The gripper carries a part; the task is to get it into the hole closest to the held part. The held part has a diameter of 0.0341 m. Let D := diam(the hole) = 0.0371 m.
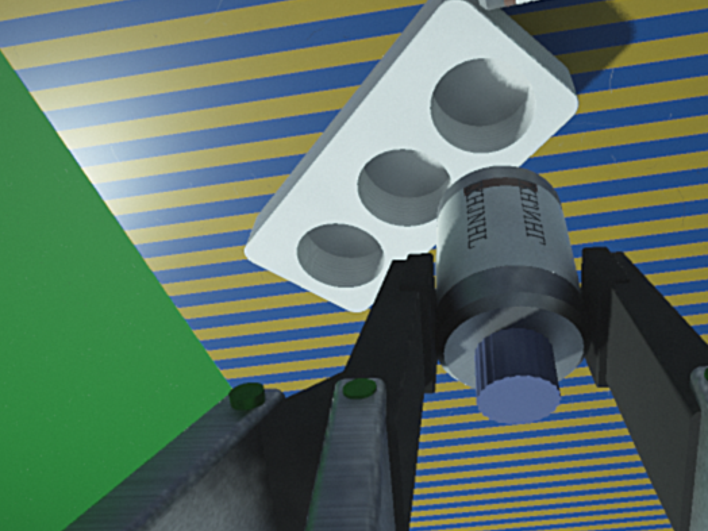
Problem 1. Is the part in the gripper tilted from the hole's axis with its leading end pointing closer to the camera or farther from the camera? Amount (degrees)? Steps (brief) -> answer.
If it were straight, the part would be seen about 38° from end-on
It's seen about 39° from end-on
Its back end leans 39 - 38 = 1° farther from the camera, so its leading end points closer to the camera
Answer: closer, 1°

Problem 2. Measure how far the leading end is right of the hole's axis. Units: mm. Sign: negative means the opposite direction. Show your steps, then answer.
Leading end at (498, 212), hole at (482, 108)
Gap along the axis ≈ 59.8 mm
Pushed straight in, it lands at (488, 107)
Its miss has a component of 5.3 px right
Scale that way ≈ 2.86 px/mm
Offset = 5.3 / 2.86 = 1.9 mm
Answer: 1.9

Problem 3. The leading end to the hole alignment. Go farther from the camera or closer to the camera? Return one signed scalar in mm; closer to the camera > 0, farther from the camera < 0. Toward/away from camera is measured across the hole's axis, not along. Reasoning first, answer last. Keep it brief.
Leading end at (498, 212), hole at (482, 108)
Gap along the axis ≈ 59.8 mm
Pushed straight in, it lands at (488, 107)
Its miss has a component of 0.7 px closer to the camera
Scale that way ≈ 2.57 px/mm
Offset = 0.7 / 2.57 = 0.3 mm
Answer: -0.3

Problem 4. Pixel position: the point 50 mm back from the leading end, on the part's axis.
(514, 358)

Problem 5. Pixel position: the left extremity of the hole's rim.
(430, 114)

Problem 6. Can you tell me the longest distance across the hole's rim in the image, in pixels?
106 px

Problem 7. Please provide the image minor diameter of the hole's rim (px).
95 px

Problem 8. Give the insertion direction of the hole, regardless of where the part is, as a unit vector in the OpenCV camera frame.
[-0.02, -0.66, 0.75]

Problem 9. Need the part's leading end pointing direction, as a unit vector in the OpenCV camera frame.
[-0.03, -0.67, 0.74]

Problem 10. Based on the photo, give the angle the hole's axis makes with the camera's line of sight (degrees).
29°

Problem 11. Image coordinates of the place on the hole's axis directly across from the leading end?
(492, 214)

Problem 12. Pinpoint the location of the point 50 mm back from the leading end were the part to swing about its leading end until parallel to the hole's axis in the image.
(513, 356)

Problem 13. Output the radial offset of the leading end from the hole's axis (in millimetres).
1.9 mm
